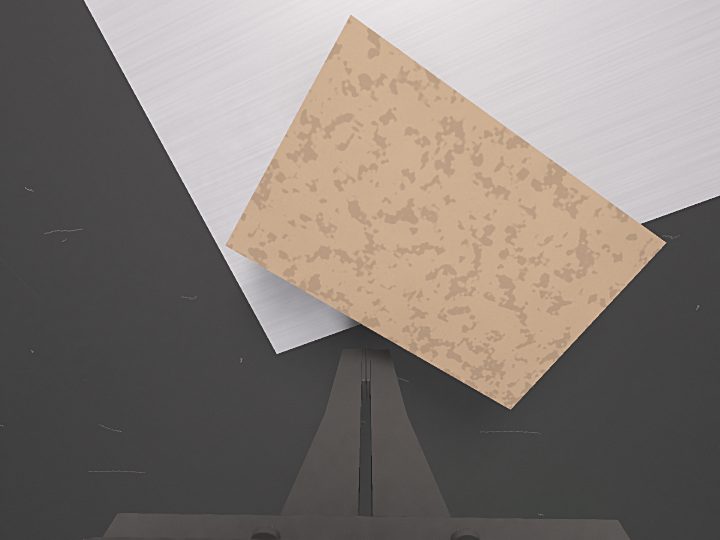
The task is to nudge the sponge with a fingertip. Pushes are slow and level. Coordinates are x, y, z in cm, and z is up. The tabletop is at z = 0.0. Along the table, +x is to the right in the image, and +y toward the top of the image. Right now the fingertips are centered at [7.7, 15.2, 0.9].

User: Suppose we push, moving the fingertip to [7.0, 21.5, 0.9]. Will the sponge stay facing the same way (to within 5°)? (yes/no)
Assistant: no

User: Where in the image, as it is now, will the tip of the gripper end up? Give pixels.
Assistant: [345, 172]

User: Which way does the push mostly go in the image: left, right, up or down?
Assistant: up
